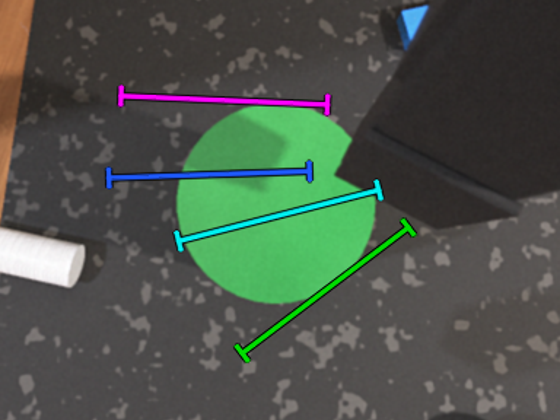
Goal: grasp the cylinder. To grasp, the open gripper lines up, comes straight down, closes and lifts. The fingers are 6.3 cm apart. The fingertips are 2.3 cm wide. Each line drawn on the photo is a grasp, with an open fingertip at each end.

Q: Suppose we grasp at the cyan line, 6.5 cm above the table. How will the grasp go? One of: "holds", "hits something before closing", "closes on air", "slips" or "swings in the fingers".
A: holds
